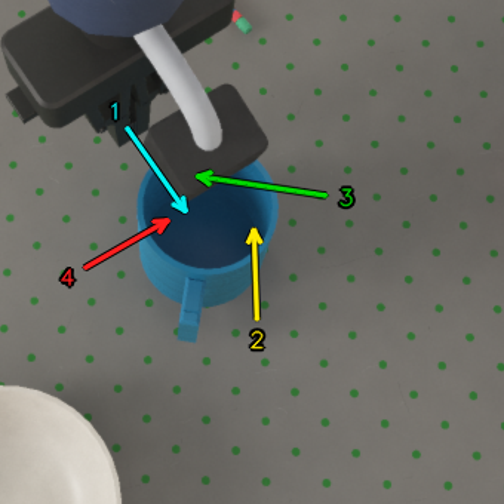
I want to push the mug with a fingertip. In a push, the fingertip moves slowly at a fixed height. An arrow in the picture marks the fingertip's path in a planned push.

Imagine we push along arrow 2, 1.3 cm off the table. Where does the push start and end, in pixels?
From (257, 318) to (253, 230)

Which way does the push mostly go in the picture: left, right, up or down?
up

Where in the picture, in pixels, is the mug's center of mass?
(202, 239)

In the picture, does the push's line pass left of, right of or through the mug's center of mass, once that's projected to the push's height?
Right of it

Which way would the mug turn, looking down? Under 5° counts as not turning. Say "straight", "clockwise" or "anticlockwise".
anticlockwise
